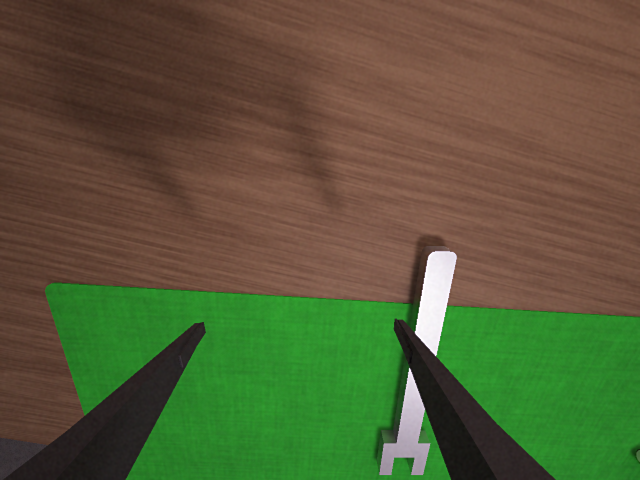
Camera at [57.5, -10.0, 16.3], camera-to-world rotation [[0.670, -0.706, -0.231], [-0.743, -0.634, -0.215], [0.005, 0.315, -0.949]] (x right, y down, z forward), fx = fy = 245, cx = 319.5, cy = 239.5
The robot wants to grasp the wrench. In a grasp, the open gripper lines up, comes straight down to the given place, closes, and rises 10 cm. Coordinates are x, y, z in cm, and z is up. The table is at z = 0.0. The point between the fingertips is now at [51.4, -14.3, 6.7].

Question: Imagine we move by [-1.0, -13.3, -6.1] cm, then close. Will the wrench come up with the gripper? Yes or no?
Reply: Yes

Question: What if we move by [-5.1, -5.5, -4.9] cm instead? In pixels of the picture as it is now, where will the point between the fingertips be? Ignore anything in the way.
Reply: [315, 366]

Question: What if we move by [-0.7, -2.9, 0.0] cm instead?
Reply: [335, 367]
